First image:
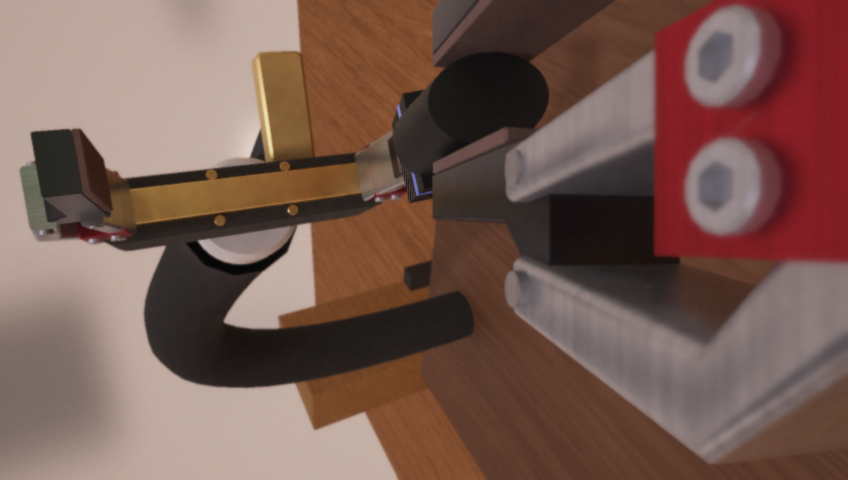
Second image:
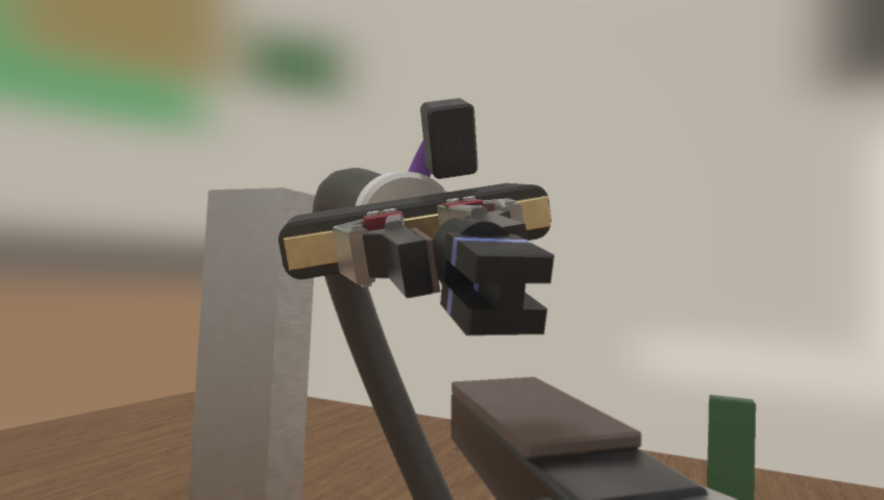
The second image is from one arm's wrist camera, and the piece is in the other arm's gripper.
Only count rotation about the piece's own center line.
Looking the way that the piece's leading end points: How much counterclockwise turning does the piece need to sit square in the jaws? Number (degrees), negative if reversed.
-12
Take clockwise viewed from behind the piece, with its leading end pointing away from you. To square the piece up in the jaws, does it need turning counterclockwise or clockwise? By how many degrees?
Clockwise, 12°
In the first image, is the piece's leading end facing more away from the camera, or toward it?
Away
